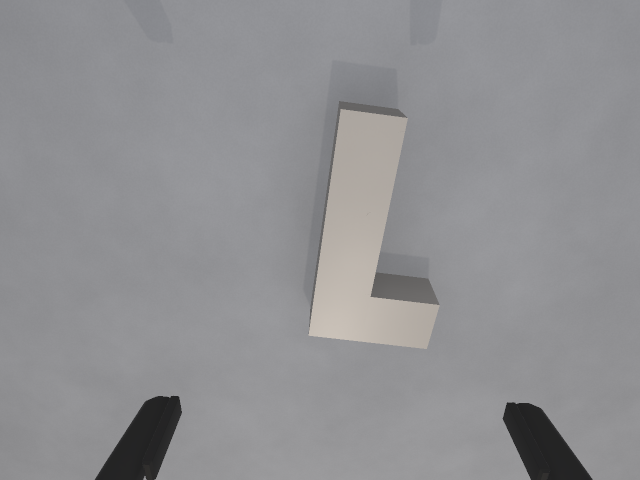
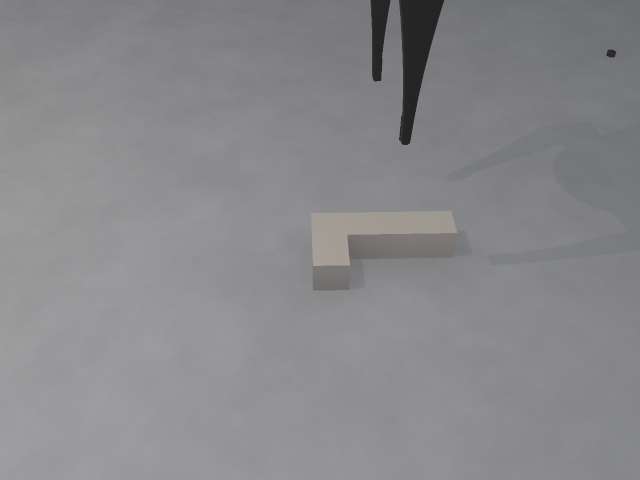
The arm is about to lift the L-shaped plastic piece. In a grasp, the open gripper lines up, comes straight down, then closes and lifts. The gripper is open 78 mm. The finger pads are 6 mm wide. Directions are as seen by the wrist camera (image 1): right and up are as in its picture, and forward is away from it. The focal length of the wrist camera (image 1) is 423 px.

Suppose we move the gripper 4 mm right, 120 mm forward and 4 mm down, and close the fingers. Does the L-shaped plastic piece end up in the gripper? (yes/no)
no
